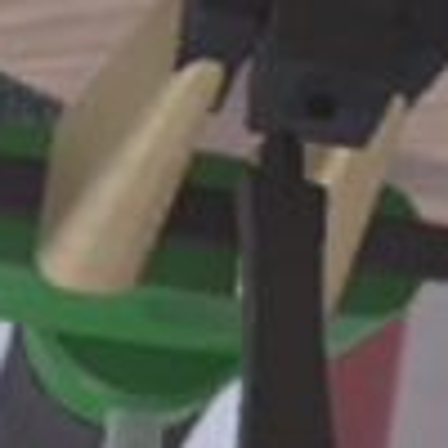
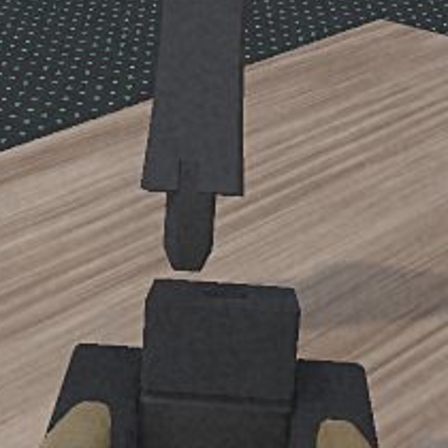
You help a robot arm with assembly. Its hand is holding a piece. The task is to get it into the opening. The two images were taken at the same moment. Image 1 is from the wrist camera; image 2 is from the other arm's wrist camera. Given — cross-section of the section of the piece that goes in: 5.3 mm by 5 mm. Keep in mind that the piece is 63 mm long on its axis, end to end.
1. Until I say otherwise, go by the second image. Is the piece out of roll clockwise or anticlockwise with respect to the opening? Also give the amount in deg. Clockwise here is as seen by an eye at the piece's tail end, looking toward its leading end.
Clockwise, 9°
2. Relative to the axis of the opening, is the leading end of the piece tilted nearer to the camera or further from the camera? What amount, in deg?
Nearer, 9°
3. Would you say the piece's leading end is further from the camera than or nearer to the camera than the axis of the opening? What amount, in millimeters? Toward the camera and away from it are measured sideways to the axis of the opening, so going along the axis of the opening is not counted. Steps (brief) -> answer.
The second image: leading end at (187,271), opening at (223,294)
The first image: leading end at (281,135), opening at (321,106)
Let g be the gap along the axis, d the offset away from the second image's camera, and s the offset to the right in the second image
s ≈ -4.0 mm
In the second image it looks 2.1 mm out along the axis: 0.99 g + 0.17 d = 2.1
In the first image it looks 3.5 mm out along the axis: 0.8 g - 0.58 d + 0.15 s = 3.5
Solving: g = 2.7 mm, d = -3.3 mm
=> Nearer, 3.3 mm
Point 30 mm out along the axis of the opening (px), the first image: (317,331)
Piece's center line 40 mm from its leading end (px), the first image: (284,423)
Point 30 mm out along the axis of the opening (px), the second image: (244,3)
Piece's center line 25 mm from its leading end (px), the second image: (203,27)
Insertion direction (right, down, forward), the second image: [-0.06, 0.97, 0.23]
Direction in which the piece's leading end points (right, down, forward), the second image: [-0.07, 0.99, 0.08]
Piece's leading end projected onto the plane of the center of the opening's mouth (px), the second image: (185,296)
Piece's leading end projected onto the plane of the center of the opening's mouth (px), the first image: (282,117)
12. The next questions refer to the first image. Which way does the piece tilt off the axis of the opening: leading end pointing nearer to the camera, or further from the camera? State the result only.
Further
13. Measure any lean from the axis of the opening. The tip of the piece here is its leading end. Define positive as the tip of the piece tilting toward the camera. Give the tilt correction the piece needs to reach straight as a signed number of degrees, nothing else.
9
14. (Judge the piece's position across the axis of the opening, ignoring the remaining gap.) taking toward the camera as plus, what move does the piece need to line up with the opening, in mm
+2.4 mm
